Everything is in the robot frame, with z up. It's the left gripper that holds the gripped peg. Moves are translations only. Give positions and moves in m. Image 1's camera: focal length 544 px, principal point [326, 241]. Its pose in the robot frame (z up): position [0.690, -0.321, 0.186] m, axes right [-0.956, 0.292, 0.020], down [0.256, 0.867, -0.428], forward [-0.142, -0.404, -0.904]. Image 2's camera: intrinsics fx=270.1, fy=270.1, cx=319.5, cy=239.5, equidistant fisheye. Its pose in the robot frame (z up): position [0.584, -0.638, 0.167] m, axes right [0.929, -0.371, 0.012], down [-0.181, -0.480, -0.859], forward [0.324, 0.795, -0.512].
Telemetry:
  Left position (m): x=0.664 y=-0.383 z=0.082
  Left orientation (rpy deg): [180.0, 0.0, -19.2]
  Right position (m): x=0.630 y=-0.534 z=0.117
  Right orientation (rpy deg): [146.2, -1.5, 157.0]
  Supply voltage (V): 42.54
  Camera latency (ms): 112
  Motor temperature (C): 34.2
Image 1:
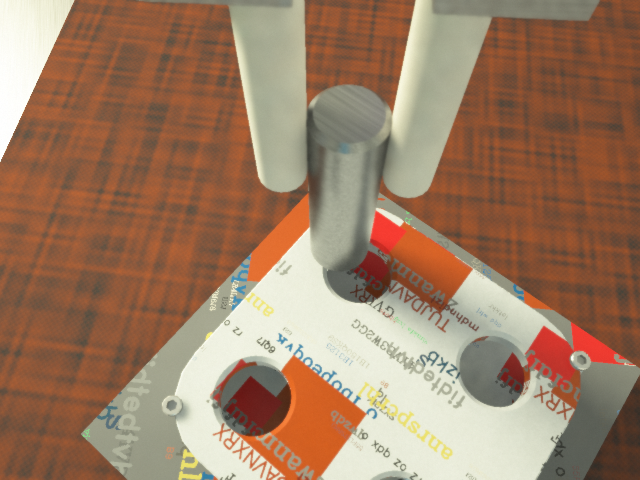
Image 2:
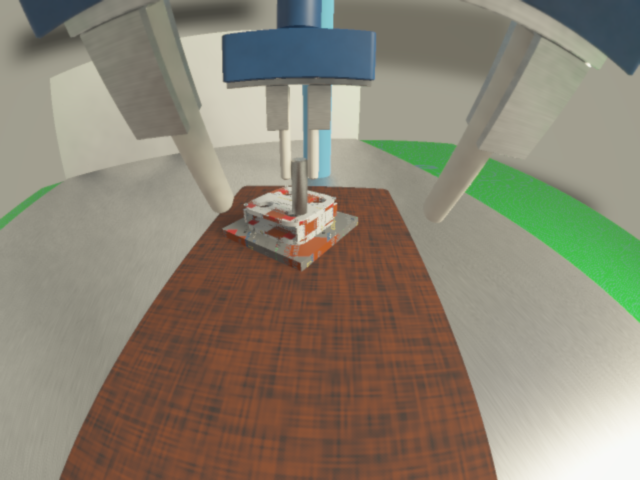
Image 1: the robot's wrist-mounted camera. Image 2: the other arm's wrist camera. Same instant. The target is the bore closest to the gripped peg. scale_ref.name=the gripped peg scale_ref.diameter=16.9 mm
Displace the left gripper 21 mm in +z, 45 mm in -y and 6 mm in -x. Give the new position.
x=0.658 y=-0.428 z=0.103
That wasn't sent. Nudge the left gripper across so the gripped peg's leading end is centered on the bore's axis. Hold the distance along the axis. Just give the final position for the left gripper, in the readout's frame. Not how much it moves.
x=0.660 y=-0.375 z=0.082
